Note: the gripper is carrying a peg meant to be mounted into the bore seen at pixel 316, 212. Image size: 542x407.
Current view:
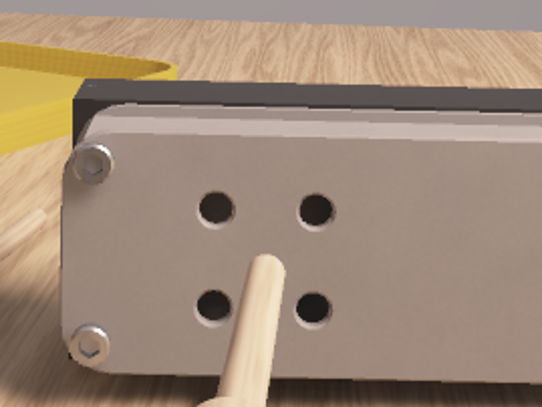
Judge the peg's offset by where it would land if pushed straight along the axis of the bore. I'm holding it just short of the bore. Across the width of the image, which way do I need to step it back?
To the right.

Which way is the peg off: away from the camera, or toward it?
toward

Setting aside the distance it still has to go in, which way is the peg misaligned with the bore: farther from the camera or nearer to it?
Nearer

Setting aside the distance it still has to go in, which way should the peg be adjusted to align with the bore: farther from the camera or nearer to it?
Farther

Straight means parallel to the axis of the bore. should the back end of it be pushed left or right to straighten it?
right
